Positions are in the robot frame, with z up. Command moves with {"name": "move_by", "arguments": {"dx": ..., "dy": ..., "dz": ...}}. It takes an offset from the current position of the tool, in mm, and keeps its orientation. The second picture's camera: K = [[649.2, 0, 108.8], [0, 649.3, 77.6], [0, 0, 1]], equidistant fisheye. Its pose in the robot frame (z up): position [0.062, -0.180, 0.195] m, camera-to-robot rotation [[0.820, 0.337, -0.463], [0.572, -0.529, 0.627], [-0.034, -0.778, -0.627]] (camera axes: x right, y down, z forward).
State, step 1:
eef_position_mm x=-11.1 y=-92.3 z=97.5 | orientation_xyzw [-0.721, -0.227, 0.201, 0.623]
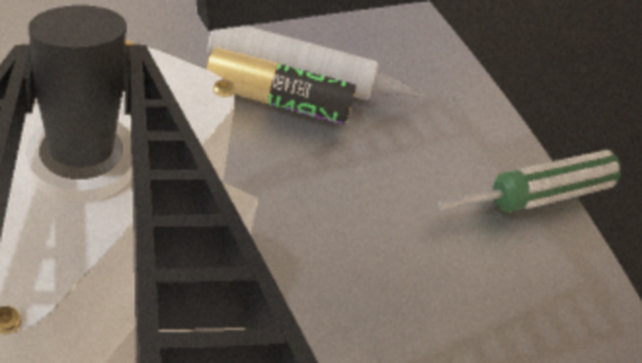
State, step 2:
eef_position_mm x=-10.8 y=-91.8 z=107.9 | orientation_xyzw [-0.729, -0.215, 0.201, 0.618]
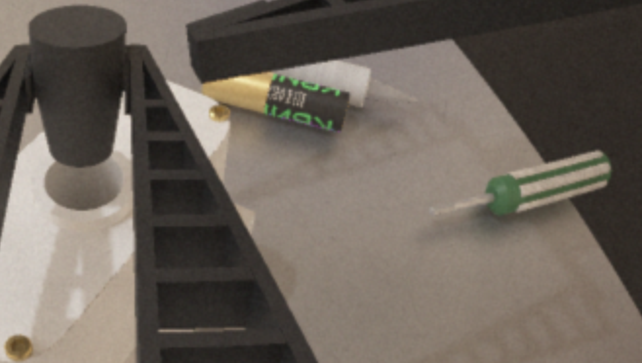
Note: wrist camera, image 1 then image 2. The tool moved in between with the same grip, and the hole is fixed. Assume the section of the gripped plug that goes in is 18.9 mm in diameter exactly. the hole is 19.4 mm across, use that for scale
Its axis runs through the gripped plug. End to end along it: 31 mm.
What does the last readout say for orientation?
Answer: [-0.729, -0.215, 0.201, 0.618]
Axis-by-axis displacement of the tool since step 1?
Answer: x=0.3 y=0.5 z=10.4
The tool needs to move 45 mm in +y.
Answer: {"name": "move_by", "arguments": {"dx": 0.0, "dy": 45.0, "dz": 0.0}}
